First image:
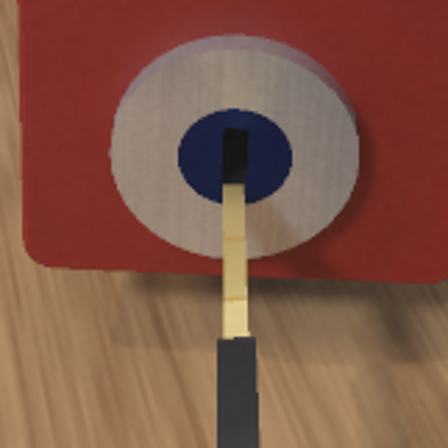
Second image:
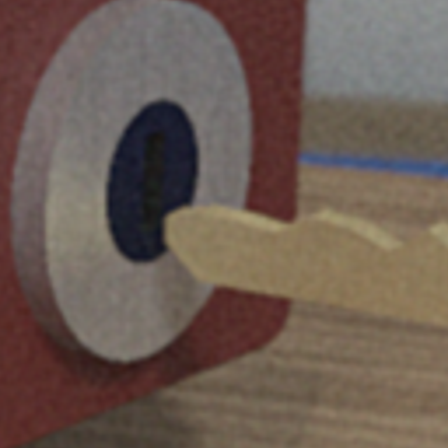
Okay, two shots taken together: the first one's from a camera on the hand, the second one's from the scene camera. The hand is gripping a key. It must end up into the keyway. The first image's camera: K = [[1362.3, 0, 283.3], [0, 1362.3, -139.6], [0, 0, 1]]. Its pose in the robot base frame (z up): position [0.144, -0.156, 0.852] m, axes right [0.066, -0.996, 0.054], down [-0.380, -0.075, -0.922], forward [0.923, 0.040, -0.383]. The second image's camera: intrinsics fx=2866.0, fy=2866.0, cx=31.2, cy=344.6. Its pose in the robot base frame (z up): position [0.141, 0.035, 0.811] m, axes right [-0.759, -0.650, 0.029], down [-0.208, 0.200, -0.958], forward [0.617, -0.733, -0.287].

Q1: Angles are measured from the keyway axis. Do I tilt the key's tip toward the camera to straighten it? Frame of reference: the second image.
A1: No.

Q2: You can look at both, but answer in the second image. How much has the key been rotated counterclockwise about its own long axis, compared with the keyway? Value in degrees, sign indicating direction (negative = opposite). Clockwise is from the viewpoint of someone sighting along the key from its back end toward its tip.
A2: 3

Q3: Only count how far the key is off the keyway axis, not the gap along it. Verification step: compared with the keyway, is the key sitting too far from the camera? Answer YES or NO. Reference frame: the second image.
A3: YES

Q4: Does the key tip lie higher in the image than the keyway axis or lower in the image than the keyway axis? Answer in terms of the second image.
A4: lower

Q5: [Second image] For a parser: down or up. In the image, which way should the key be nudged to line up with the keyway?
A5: up
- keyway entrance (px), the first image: [235, 157]
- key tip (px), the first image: [233, 193]
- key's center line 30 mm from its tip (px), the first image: [236, 374]
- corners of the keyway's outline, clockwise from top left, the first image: [223, 127], [249, 128], [246, 187], [220, 186]
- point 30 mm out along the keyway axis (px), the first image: [226, 335]
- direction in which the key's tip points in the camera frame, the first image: [-0.05, -0.37, 0.93]
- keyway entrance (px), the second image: [152, 181]
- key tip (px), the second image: [174, 226]
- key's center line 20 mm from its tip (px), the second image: [394, 263]
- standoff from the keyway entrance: 2.3 mm
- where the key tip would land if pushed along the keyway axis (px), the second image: [151, 221]
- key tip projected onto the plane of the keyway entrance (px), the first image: [234, 181]
